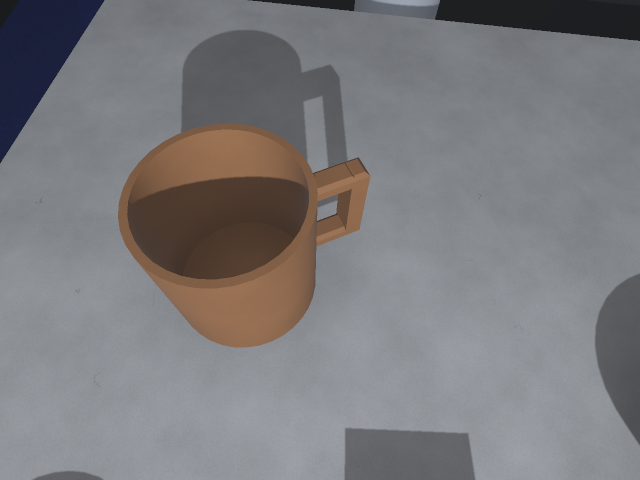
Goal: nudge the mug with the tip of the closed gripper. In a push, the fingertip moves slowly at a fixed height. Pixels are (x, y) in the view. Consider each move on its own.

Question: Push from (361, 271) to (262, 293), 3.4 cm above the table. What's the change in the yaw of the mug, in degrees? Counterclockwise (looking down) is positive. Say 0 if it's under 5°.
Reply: -23

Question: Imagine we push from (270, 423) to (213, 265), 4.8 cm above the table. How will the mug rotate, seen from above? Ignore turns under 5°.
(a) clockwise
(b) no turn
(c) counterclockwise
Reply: a

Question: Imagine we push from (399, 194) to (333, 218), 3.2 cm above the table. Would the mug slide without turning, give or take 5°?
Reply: Yes
